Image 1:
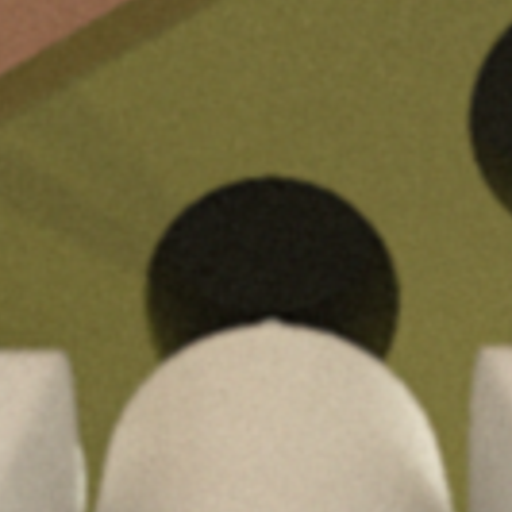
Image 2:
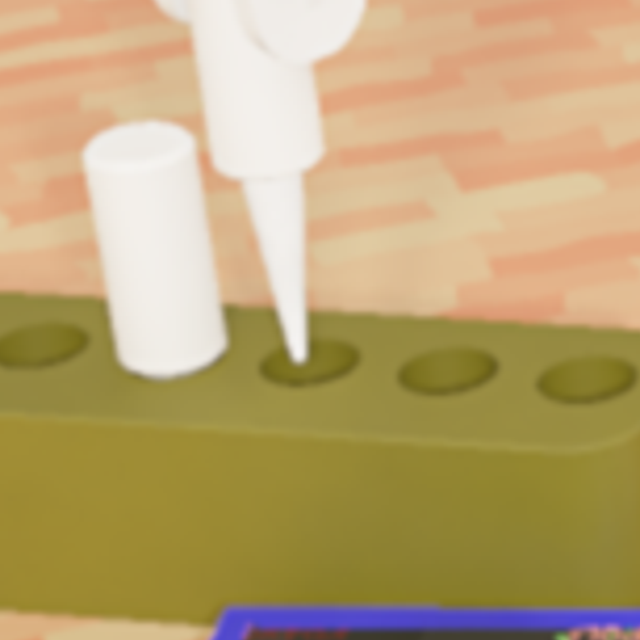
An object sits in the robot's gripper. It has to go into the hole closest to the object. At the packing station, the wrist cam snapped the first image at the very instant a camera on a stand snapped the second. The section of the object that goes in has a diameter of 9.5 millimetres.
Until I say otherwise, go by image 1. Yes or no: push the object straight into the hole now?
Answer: Yes. It's lined up and straight, so push it straight in.
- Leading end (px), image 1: x=270, y=336
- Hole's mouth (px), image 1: x=270, y=302
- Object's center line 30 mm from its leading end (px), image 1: x=272, y=467
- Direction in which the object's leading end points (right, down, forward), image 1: [0.09, -0.18, 0.98]
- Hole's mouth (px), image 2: x=310, y=362
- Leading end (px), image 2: x=299, y=356
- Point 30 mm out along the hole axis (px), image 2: x=283, y=187
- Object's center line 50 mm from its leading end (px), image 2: x=253, y=59
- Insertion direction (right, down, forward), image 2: [0.03, 0.88, 0.47]
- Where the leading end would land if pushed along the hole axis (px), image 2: x=301, y=366
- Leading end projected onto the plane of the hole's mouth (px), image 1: x=270, y=330
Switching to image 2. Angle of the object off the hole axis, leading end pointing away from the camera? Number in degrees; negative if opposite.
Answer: 0
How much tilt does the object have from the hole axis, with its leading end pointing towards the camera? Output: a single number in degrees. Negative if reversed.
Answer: 0
